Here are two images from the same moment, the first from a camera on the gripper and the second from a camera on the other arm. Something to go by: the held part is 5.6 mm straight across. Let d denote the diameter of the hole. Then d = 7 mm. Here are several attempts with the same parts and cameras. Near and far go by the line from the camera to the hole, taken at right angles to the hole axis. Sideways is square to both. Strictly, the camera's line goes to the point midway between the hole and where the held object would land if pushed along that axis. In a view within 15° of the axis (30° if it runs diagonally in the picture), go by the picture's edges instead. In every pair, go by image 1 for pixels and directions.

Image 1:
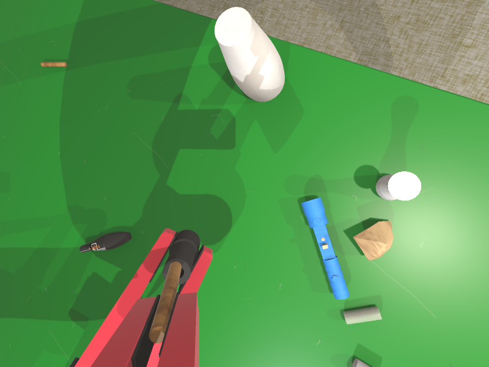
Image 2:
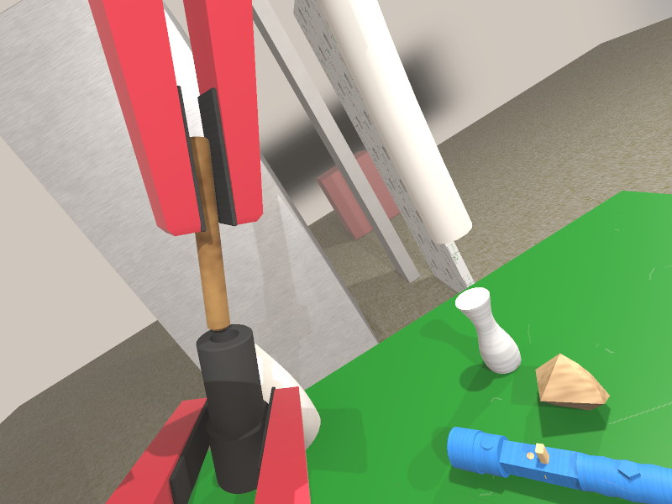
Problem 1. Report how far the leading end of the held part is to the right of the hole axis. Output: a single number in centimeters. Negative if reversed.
-0.14
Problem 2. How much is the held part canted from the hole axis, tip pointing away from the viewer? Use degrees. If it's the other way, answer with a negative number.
1
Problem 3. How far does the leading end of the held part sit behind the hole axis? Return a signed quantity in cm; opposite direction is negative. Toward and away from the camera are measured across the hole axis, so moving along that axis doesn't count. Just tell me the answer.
-0.34
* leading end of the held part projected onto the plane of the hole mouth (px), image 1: (176, 265)

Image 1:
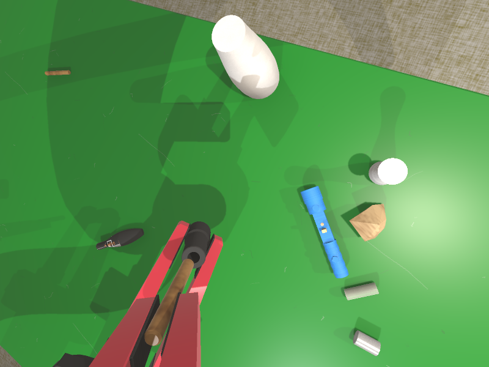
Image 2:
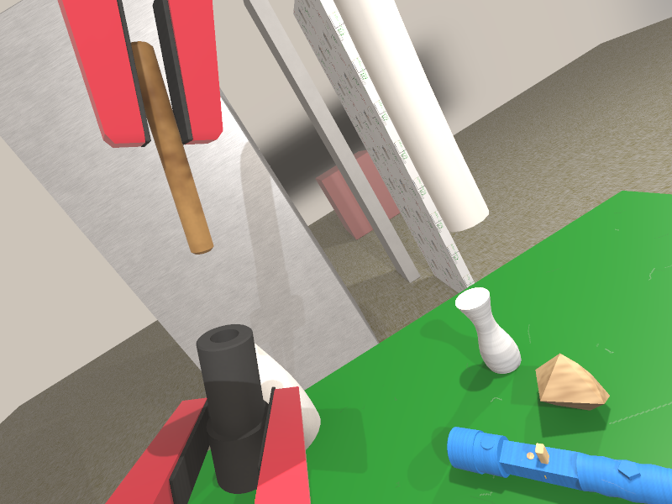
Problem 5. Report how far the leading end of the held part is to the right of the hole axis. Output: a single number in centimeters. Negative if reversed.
-0.19
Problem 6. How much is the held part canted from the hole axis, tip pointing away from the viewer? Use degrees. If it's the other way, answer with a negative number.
-3
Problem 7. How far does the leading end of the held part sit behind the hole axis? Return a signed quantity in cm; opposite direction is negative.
-0.67
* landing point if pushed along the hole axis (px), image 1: (192, 245)
